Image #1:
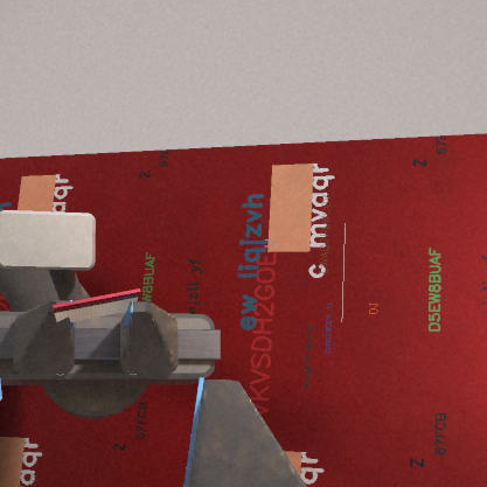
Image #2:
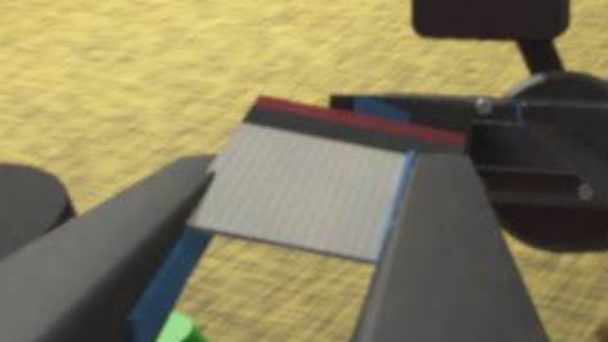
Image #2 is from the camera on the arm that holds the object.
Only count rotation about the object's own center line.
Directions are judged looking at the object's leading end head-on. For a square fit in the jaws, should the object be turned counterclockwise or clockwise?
Clockwise

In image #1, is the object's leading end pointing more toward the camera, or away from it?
Toward

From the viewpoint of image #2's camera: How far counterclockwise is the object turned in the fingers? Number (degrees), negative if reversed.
-12

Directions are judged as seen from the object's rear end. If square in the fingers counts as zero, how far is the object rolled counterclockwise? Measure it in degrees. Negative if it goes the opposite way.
-12

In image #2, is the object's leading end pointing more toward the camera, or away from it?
Away

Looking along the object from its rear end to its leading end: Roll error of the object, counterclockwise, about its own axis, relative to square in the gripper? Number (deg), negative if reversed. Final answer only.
-12
